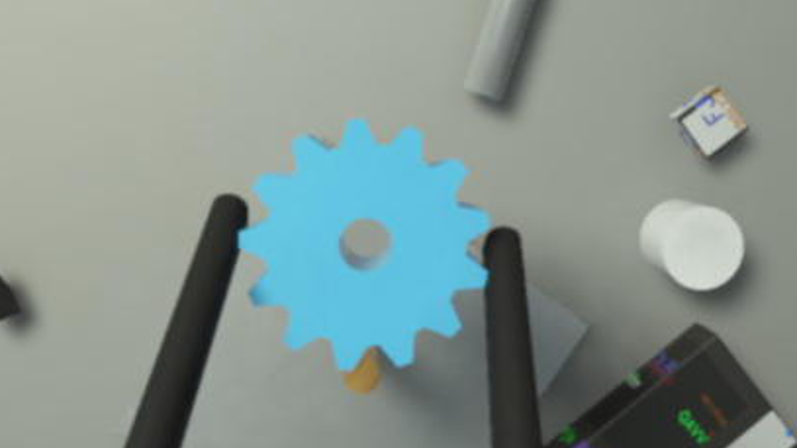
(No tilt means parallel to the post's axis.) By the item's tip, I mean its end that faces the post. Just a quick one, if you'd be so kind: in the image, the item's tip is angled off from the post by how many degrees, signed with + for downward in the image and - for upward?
+3.3°

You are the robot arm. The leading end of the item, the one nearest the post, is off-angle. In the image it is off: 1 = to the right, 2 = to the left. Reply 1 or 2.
1

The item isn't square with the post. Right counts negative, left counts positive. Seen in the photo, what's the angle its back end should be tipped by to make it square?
-2.9°

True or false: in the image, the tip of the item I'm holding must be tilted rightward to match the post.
False

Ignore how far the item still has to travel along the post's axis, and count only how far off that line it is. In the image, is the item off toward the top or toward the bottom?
Top

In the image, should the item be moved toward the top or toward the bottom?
Bottom
